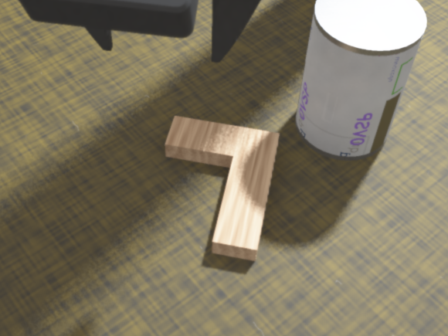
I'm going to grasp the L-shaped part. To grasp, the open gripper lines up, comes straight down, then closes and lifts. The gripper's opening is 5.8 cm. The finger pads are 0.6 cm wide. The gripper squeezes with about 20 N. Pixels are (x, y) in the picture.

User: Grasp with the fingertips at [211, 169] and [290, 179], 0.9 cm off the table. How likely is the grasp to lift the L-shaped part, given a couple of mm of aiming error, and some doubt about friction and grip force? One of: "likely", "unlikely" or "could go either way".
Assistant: likely
